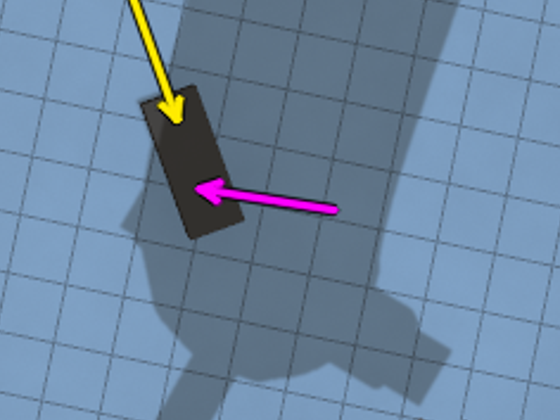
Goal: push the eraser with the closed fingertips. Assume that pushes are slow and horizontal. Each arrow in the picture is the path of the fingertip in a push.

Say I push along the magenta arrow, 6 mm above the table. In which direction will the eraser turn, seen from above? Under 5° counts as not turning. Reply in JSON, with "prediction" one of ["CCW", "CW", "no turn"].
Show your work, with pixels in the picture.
The push goes from (334, 210) to (200, 188).
In the picture, it goes mostly left.
The center of mass is at (191, 161).
The push's line passes below the center of mass.
Pushing left, below the center of mass, turns it clockwise.
Answer: {"prediction": "CW"}
